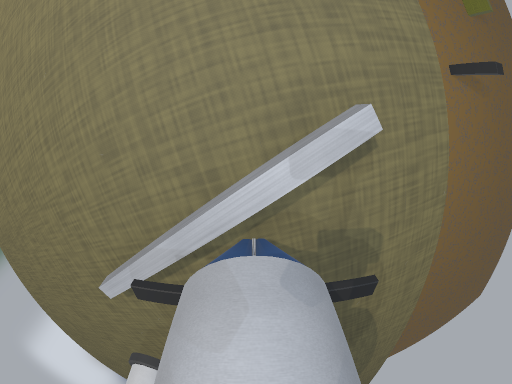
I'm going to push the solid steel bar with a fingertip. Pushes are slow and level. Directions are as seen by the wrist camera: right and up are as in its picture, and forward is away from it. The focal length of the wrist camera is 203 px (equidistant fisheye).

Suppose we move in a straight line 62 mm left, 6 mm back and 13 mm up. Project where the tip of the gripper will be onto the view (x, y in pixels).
(160, 222)

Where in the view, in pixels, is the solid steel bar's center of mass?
(193, 231)

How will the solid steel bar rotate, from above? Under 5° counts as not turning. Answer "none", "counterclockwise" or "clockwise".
none
